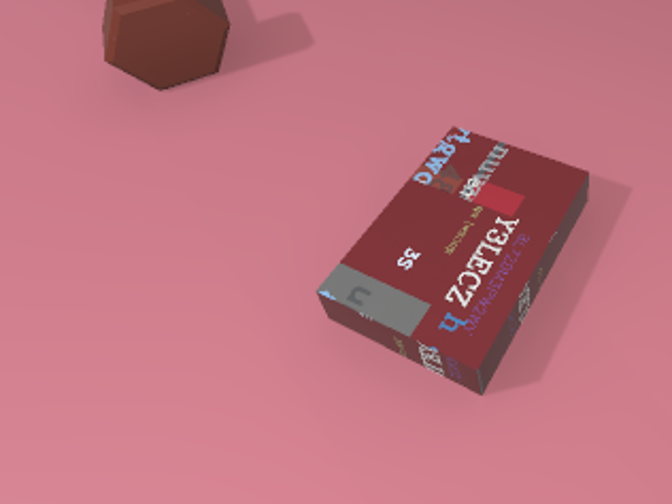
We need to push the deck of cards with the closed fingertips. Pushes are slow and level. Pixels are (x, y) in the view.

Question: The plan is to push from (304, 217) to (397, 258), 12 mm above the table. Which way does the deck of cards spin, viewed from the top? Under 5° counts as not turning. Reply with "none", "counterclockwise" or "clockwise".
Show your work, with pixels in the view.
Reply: In the view, it goes mostly right.
The center of mass is at (465, 241). Projected to the push's height, it's at (464, 235).
The push's line passes below the center of mass.
Pushing right, below the center of mass, turns it counterclockwise.
Answer: counterclockwise
